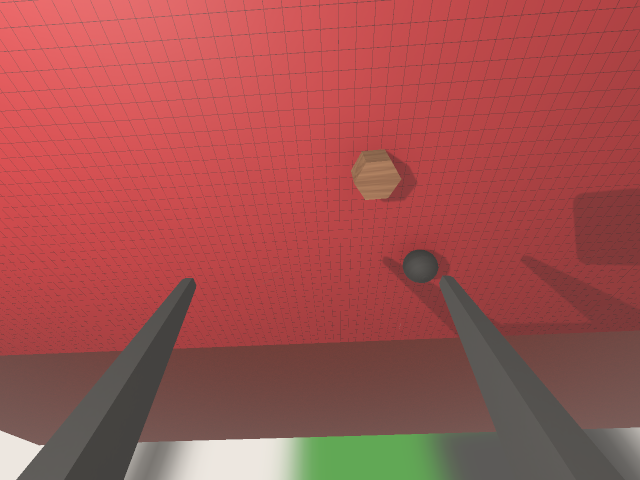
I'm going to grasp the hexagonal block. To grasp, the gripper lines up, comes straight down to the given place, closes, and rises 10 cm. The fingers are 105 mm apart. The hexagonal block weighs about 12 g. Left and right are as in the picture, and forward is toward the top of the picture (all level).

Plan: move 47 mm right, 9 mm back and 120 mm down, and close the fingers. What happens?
It's held firmly, and lifts cleanly.

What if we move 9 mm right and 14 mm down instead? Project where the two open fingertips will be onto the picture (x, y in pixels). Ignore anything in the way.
(225, 258) and (448, 256)

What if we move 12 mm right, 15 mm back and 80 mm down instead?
(260, 210) and (409, 209)

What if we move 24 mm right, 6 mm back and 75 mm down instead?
(275, 202) and (432, 201)

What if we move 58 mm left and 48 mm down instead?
(123, 218) and (308, 217)

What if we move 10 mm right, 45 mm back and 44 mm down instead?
(255, 277) and (411, 276)

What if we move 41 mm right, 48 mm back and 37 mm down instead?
(301, 287) and (460, 286)

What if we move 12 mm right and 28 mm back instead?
(236, 319) and (447, 317)
